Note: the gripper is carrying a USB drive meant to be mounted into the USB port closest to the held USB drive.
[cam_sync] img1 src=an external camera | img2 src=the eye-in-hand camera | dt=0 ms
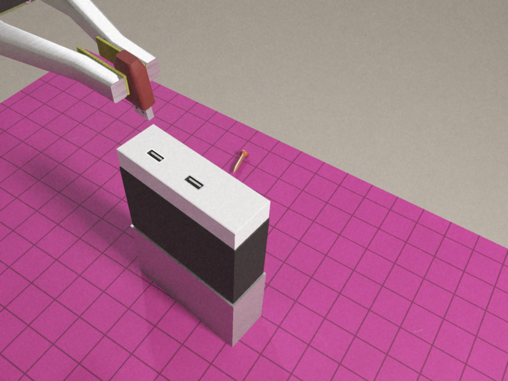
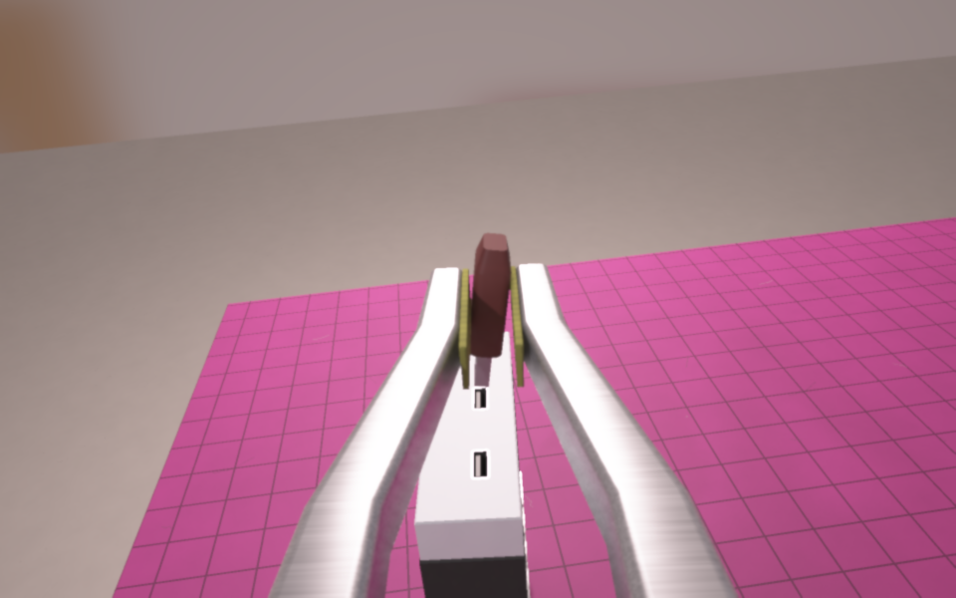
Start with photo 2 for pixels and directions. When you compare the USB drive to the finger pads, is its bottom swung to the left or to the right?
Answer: left
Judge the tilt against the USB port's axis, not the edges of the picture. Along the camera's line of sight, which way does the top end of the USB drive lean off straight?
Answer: Away from the camera
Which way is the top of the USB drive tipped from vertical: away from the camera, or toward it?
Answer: away
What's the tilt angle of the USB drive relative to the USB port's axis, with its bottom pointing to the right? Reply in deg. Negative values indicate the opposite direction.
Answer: -9
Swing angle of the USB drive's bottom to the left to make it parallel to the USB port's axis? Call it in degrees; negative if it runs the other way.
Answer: -9
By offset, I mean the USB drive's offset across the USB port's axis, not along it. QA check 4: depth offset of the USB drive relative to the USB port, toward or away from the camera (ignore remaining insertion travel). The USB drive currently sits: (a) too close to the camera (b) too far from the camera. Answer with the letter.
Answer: a
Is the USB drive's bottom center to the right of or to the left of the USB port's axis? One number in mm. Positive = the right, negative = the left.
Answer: +2.8
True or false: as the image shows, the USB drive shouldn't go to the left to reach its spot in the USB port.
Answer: False
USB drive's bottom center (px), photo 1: [144, 114]
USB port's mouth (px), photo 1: [155, 155]
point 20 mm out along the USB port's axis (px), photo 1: [152, 133]
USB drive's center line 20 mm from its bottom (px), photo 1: [137, 90]
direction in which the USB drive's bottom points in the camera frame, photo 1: [0.02, 0.53, 0.85]
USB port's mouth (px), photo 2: [480, 464]
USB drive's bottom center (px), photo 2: [481, 376]
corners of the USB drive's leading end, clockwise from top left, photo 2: [474, 364], [488, 365], [489, 388], [473, 387]
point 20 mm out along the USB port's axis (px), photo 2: [476, 417]
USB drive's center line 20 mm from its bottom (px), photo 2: [487, 319]
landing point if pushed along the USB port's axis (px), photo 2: [489, 465]
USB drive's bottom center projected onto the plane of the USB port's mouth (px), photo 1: [151, 157]
